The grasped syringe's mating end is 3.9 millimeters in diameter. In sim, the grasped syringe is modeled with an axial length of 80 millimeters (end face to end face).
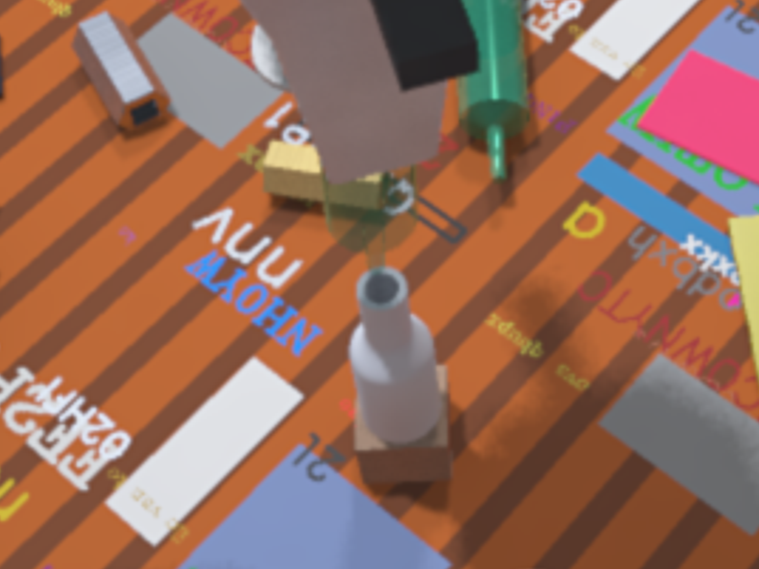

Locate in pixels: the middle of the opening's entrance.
(381, 288)

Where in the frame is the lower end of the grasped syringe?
(376, 266)

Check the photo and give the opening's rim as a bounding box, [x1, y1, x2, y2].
[363, 273, 399, 303]

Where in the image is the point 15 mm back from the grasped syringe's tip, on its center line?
(372, 221)

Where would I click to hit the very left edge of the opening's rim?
(363, 291)

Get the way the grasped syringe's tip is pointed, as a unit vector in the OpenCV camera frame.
[-0.02, 0.61, 0.79]

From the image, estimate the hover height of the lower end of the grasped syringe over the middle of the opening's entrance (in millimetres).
1.8

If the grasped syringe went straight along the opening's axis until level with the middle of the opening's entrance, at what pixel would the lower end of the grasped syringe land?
(377, 272)

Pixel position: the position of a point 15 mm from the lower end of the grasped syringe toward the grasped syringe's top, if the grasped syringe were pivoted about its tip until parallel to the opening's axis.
(368, 222)

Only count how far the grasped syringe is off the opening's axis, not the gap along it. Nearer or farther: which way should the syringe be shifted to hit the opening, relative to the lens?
Nearer

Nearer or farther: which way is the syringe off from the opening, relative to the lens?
Farther

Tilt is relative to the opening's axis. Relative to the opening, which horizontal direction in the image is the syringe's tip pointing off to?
Left

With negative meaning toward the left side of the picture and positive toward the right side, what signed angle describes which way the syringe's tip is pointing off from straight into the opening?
-3°
